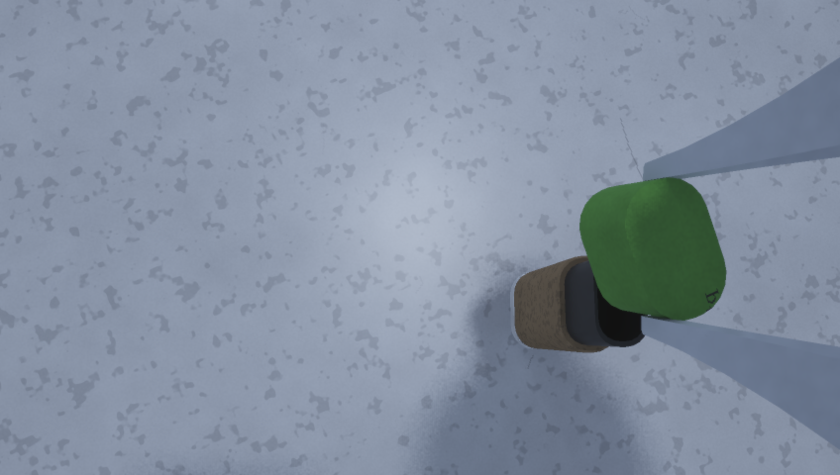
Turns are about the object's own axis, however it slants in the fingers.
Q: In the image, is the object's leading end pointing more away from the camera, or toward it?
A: Away

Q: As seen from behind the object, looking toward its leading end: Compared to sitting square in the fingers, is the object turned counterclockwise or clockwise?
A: Counterclockwise

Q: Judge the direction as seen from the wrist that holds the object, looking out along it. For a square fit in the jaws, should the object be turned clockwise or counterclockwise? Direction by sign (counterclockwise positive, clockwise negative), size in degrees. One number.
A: -21

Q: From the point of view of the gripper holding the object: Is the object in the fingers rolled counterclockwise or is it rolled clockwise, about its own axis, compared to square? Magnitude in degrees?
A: 21° counterclockwise
